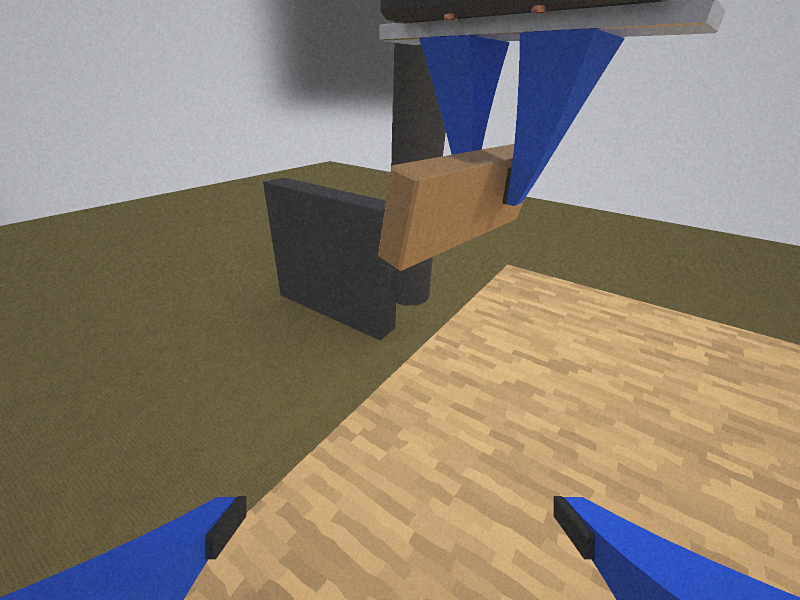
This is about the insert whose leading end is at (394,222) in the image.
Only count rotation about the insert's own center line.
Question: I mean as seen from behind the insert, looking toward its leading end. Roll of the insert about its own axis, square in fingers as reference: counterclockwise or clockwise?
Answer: counterclockwise

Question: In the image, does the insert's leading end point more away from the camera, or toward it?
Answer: toward

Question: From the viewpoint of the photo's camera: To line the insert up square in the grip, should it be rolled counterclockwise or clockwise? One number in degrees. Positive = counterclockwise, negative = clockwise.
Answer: +11
